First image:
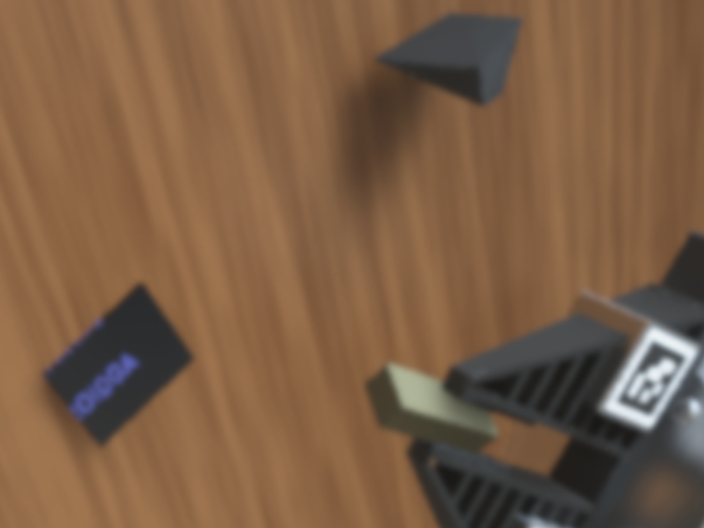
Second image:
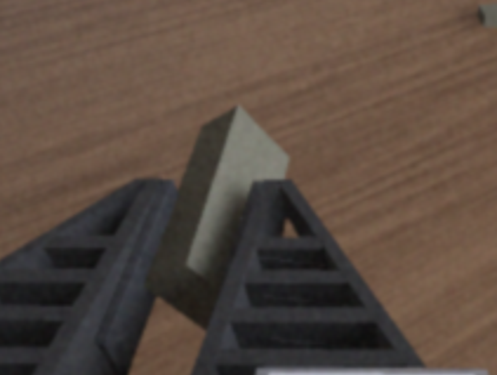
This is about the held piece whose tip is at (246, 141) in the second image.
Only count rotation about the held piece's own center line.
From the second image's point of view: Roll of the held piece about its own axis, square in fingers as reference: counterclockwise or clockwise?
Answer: Counterclockwise
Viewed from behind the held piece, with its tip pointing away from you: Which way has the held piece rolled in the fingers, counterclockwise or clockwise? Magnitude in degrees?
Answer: Counterclockwise, 30.3°
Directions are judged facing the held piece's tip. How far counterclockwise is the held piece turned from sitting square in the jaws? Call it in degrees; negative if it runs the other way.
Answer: -30.3
